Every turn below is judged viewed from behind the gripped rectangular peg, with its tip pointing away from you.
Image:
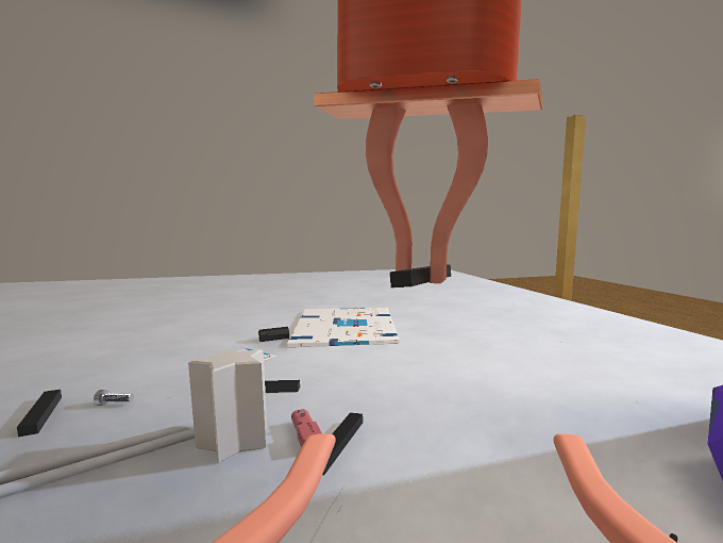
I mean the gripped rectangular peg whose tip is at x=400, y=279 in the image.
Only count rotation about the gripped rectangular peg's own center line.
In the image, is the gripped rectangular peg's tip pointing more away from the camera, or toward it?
Toward
